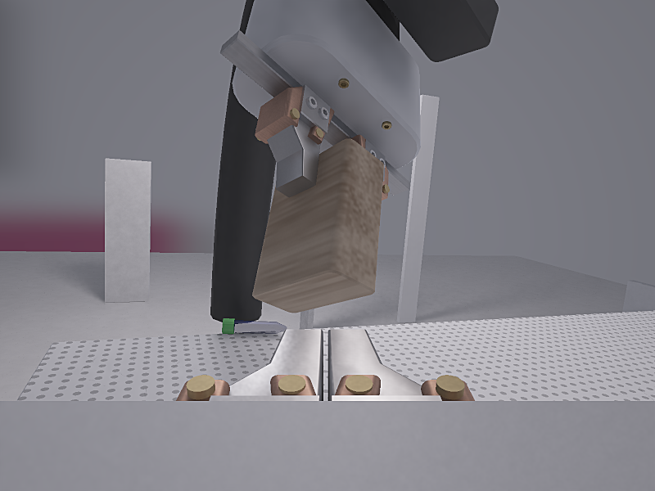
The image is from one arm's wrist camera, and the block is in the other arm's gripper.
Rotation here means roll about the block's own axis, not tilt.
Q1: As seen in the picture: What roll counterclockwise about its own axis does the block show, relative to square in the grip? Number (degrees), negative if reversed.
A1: 4
